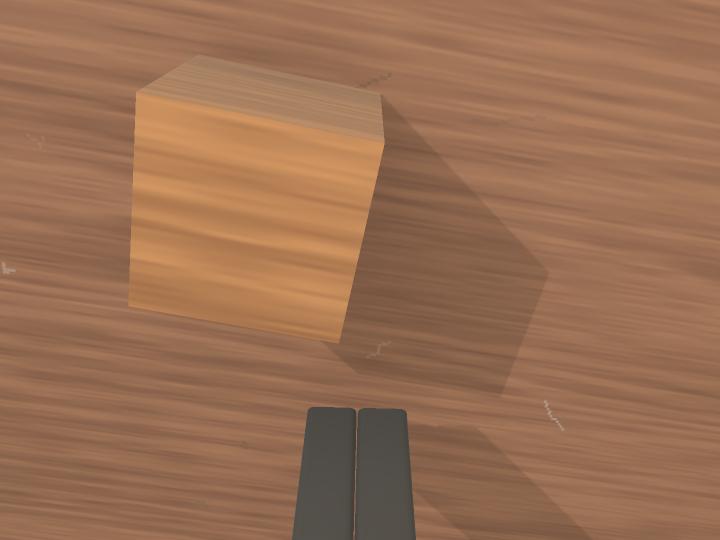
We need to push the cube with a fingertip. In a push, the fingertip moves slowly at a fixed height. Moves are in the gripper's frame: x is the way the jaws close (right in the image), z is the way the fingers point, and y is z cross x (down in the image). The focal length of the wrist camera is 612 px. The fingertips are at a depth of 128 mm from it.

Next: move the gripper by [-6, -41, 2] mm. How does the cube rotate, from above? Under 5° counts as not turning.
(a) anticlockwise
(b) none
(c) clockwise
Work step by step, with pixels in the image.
The push goes from [356, 431] to [326, 255].
In the image, it goes mostly up.
The center of mass is at [264, 190].
The push's line passes right of the center of mass.
Pushing up, right of the center of mass, turns it counterclockwise.
Answer: a
